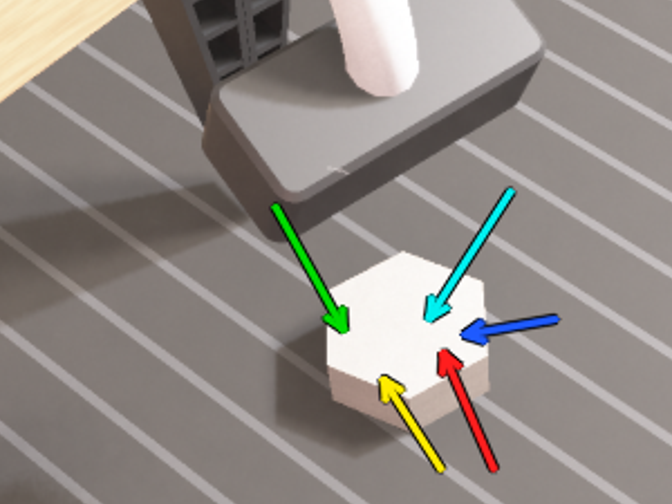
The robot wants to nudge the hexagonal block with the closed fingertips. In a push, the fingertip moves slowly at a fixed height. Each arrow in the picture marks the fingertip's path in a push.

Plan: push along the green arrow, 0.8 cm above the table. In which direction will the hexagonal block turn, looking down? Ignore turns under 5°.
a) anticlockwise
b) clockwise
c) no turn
a
